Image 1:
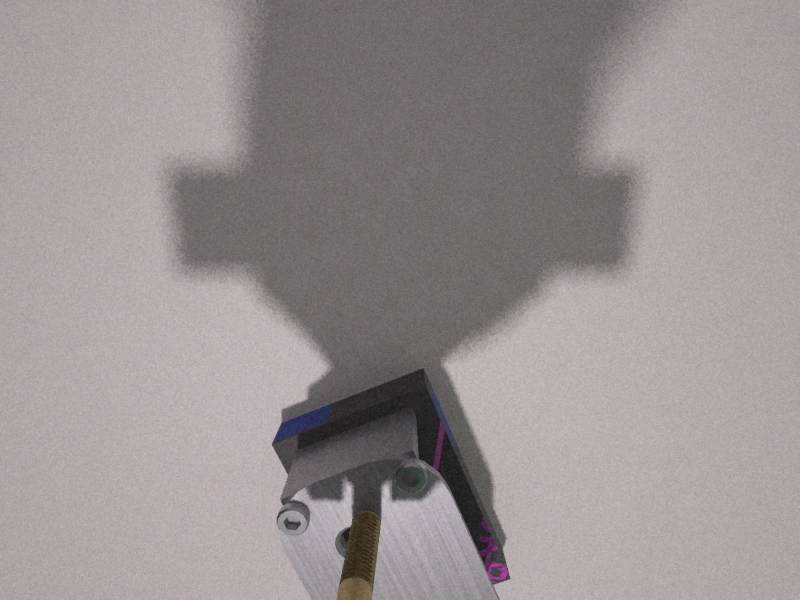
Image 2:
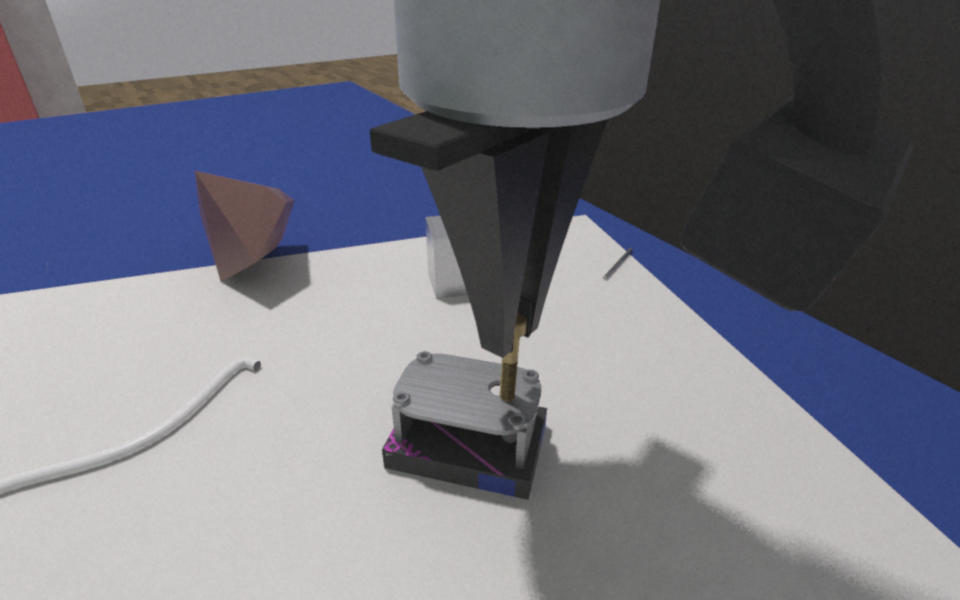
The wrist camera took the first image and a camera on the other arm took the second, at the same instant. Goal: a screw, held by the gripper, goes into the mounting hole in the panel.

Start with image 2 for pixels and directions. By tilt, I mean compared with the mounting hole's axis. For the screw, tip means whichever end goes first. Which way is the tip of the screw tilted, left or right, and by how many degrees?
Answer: Left, 2 degrees
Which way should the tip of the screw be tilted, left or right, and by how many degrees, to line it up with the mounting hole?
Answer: Right, 2 degrees
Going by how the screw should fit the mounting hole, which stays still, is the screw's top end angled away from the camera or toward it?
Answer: The top end is angled 2 degrees away from the camera.
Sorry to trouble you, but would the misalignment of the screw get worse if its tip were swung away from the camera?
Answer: No
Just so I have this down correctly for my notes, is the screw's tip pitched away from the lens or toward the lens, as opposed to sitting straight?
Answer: Toward
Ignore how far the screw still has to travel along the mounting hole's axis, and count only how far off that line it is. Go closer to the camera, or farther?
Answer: Farther.
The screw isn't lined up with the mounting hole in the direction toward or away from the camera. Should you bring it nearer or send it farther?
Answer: Farther
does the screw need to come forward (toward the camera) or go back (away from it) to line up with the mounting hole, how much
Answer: back, 4.9 mm
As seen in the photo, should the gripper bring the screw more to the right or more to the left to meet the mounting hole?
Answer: It should bring it more to the left.
